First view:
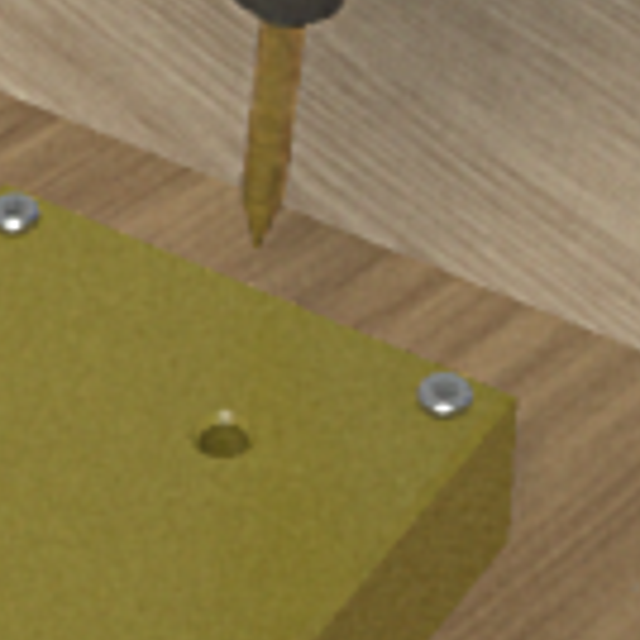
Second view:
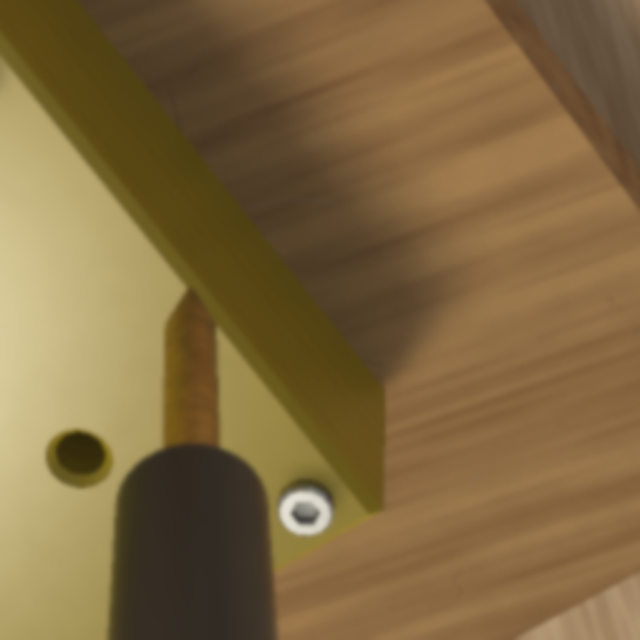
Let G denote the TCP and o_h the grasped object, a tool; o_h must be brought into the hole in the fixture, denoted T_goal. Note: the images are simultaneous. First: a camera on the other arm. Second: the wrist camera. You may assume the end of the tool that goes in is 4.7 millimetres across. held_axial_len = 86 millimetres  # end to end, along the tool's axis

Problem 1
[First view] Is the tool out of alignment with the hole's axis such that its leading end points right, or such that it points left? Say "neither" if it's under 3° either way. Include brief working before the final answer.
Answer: Leading end at [256, 247]
20 mm back along its center line: [275, 93]
If it were straight, that would be at [253, 96]
The difference has a component of 21.5 px right
At about 9.94 px/mm, that's 21.5 / 9.94 = 2.2 mm
Its rear end leans asin(2.2 / 20) = 6° that way, so its leading end points left
So: Left

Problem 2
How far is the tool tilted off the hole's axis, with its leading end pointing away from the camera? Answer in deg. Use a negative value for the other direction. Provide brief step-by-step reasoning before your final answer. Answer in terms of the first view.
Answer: Leading end at [256, 247]
20 mm back along its center line: [275, 93]
If it were straight, that would be at [253, 96]
The difference has a component of 3.7 px away from the camera
At about 6.08 px/mm, that's 3.7 / 6.08 = 0.6 mm
Its rear end leans asin(0.6 / 20) = 2° that way, so its leading end points toward the camera
So: -2

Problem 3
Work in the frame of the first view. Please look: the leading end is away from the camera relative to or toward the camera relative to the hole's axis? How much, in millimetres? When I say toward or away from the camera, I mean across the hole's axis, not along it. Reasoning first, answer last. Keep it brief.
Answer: The first view: leading end at [256, 247], hole at [223, 434]
The second view: leading end at [190, 289], hole at [79, 458]
Let g be the gap along the axis, d the offset away from the first view's camera, and s the offset to the right in the first view
s ≈ 3.8 mm
In the first view it looks 19.6 mm out along the axis: 0.72 g + 0.7 d - 0.01 s = 19.6
In the second view it looks -17.0 mm out along the axis: 0.59 g - 0.81 d + 0.06 s = -17.0
Solving: g = 3.9 mm, d = 24.1 mm
So: 24.1 mm away
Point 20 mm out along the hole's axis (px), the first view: [219, 284]
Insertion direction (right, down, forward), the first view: [-0.02, 0.73, 0.68]
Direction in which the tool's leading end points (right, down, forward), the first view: [-0.12, 0.75, 0.65]
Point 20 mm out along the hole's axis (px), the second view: [41, 592]
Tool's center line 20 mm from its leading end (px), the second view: [191, 414]
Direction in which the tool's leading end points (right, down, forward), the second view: [-0.02, -0.30, 0.95]
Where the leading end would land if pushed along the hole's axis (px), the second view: [194, 269]
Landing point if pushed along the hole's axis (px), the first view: [257, 275]
